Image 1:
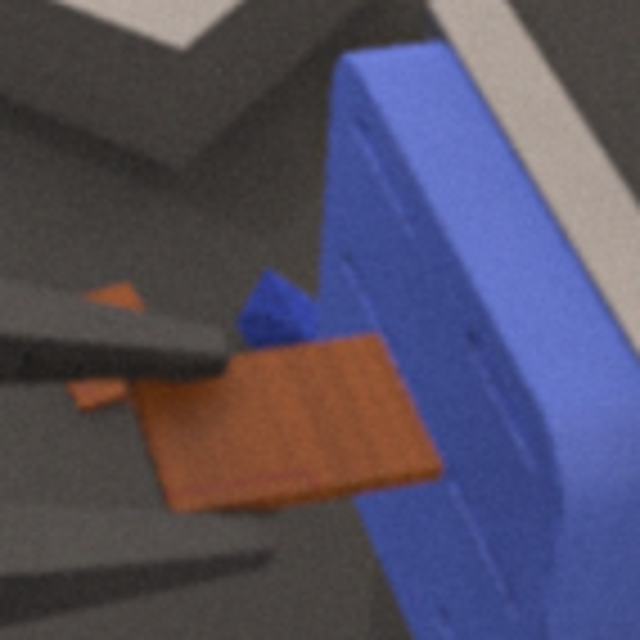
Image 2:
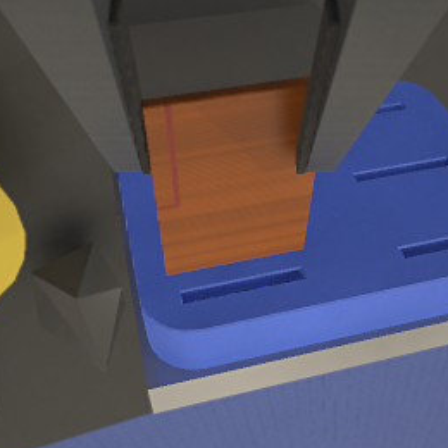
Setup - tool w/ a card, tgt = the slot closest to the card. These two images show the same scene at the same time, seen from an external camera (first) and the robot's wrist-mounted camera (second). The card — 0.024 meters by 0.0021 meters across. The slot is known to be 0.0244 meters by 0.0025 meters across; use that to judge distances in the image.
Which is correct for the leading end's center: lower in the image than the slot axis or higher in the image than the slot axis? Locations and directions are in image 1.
higher
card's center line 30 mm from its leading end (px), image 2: [236, 104]
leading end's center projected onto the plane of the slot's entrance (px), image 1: [510, 387]
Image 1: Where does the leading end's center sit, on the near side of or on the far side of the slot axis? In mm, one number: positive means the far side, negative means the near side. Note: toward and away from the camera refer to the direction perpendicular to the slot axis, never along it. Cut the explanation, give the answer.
-4
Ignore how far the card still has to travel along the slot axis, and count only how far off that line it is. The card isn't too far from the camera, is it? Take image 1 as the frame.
No, it isn't.
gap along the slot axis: 13 mm
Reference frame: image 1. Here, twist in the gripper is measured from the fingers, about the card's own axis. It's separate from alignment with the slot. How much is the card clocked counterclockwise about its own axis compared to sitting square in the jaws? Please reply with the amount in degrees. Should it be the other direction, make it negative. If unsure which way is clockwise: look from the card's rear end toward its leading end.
+14
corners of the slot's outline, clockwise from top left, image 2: [180, 292], [300, 267], [304, 277], [182, 302]
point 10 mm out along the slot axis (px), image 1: [421, 408]
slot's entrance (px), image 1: [499, 395]
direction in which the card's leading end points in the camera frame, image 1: [0.97, -0.13, 0.23]
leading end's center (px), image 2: [235, 258]
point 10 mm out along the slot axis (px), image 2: [244, 250]
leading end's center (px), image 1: [410, 403]
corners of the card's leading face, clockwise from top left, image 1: [379, 332], [444, 466], [442, 480], [378, 345]
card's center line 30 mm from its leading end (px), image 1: [164, 445]
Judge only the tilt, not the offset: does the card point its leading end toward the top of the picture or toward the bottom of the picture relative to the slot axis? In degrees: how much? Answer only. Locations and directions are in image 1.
0 degrees
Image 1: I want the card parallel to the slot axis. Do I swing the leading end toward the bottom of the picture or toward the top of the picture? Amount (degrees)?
0 degrees
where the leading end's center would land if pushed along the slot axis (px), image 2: [234, 301]
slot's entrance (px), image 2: [243, 284]
